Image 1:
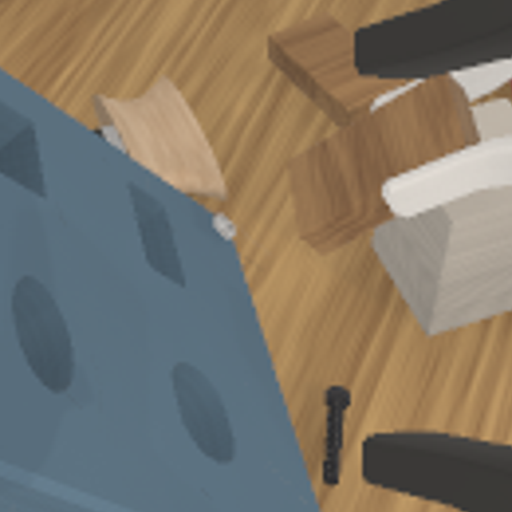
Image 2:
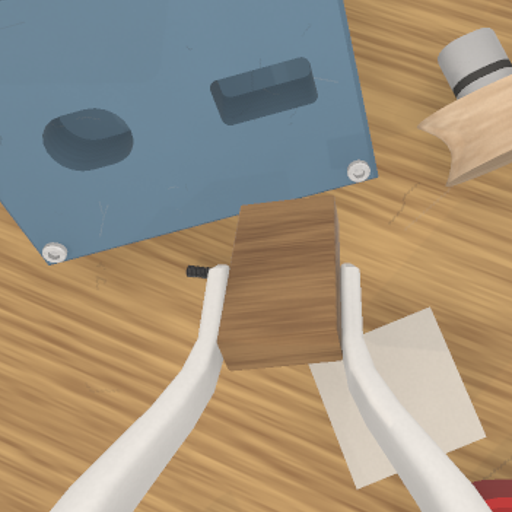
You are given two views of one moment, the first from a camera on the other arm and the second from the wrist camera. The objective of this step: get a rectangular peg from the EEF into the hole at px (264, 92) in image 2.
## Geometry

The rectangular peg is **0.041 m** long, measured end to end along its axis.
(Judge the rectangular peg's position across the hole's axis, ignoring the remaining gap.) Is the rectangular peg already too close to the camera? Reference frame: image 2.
No
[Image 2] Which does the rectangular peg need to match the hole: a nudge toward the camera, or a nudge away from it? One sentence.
It needs a nudge toward the camera.
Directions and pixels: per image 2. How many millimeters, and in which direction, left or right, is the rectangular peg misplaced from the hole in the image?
2.1 mm, right
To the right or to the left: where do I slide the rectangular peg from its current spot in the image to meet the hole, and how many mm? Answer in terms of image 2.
To the left, 2.1 mm
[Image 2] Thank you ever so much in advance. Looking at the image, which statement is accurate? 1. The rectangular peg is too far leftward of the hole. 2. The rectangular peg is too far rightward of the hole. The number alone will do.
2
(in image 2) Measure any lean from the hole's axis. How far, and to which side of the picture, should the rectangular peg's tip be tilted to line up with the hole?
8° to the left
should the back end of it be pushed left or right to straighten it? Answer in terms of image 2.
right
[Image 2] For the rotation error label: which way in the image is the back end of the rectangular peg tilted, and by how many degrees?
Left, 8°
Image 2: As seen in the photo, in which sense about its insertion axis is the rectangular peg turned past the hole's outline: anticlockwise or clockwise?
clockwise
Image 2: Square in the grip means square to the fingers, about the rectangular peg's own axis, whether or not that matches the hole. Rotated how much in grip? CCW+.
+8°
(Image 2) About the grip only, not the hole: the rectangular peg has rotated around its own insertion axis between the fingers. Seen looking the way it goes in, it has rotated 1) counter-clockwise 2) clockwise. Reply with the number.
1
